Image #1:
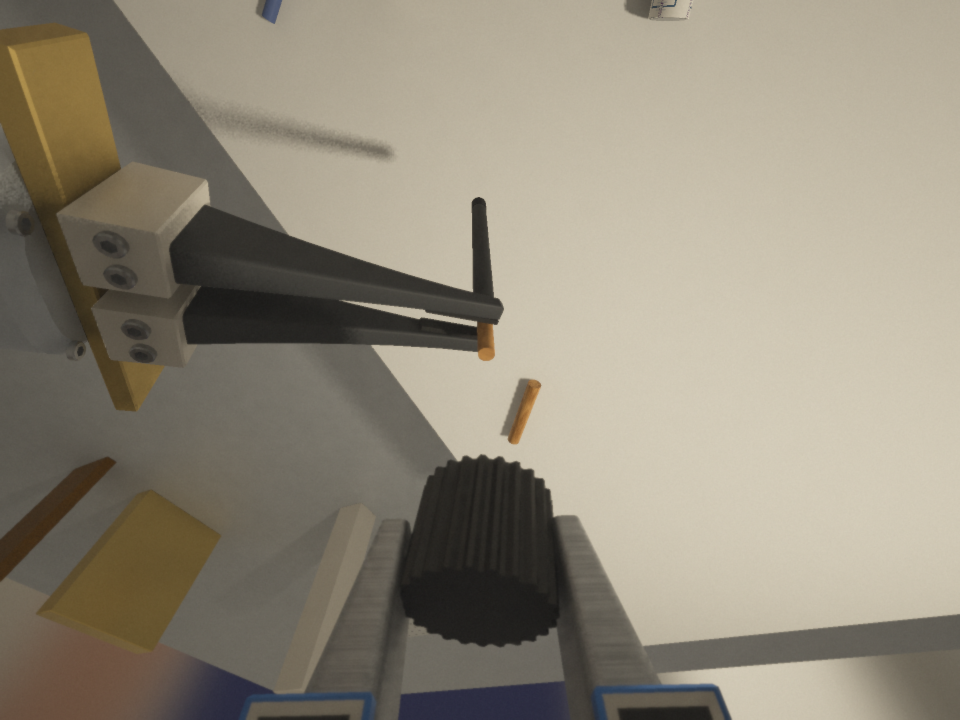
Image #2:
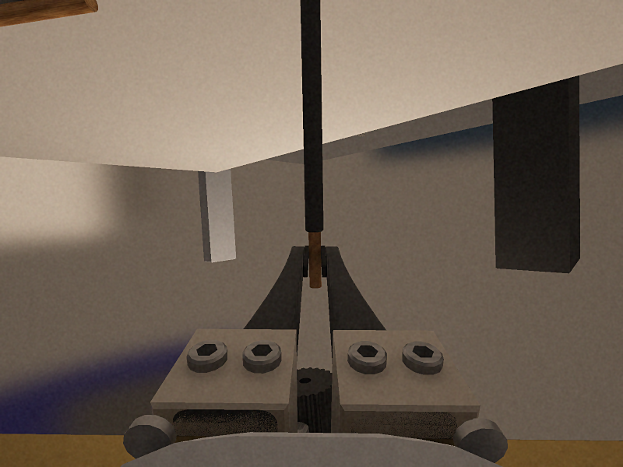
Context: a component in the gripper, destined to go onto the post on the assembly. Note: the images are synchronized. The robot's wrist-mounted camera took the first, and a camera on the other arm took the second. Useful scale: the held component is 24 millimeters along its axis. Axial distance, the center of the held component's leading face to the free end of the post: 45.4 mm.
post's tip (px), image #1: (486, 354)
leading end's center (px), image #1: (487, 499)
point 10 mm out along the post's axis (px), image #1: (487, 376)
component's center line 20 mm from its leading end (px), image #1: (478, 589)
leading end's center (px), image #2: (305, 380)
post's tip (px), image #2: (315, 286)
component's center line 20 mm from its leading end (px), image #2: (308, 423)
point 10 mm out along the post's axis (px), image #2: (315, 308)
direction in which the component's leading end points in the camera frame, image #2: [-0.08, -1.00, 0.01]
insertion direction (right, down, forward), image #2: [-0.02, -0.99, -0.13]
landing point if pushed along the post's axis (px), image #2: (302, 286)
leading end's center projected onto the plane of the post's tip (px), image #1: (482, 368)
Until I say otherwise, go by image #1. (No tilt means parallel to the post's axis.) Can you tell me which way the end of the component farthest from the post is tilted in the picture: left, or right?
Left
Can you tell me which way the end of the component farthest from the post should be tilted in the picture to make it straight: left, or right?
Right
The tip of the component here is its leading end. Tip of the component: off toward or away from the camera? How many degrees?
Away, 7°
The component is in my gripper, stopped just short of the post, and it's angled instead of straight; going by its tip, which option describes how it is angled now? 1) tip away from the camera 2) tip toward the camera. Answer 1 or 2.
1
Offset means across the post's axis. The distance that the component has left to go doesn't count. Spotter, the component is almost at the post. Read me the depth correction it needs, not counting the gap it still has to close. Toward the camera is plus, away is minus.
+5.5 mm
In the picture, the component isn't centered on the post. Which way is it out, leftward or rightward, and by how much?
Leftward, 1.5 mm
